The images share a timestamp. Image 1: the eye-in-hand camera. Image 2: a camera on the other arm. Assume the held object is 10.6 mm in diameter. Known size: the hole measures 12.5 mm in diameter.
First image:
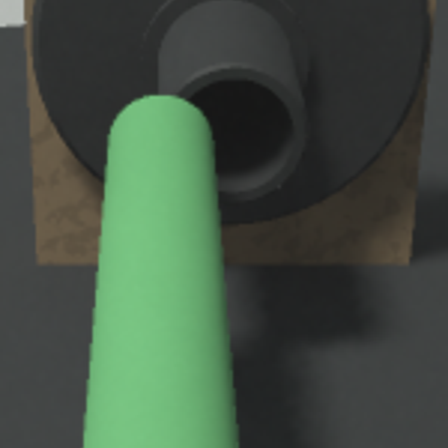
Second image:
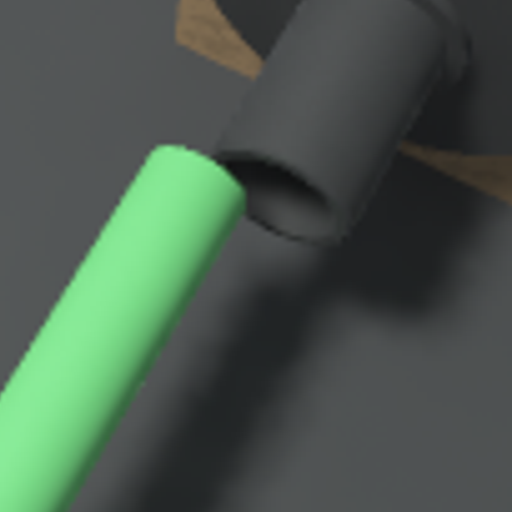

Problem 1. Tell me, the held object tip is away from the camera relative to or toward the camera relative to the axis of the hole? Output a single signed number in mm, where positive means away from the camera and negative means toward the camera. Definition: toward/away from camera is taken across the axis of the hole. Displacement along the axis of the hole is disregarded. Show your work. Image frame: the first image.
The first image: leading end at (160, 144), hole at (233, 136)
The second image: leading end at (198, 181), hole at (277, 198)
Let g be the gap along the axis, d the offset away from the first image's camera, and s the offset to the right in the first image
s ≈ -7.4 mm
In the first image it looks -0.1 mm out along the axis: 0.38 g + 0.92 d + 0.06 s = -0.1
In the second image it looks 2.3 mm out along the axis: 0.9 g + 0.43 d - 0.08 s = 2.3
Solving: g = 2.1 mm, d = -0.5 mm
Answer: -0.5
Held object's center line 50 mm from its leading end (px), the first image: (160, 419)
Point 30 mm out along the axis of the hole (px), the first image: (249, 272)
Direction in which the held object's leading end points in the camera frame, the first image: [0.00, -0.51, 0.86]
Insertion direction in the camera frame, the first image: [0.00, -0.51, 0.86]
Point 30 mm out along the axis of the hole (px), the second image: (126, 457)
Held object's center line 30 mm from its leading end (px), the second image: (43, 437)
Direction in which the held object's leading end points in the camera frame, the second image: [0.50, -0.78, 0.36]
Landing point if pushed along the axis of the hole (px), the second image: (208, 164)
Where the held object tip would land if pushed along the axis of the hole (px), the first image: (160, 136)
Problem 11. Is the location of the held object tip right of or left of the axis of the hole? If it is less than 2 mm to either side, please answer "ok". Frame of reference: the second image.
Left
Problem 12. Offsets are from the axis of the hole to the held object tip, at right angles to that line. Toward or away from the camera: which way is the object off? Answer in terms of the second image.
Away from the camera
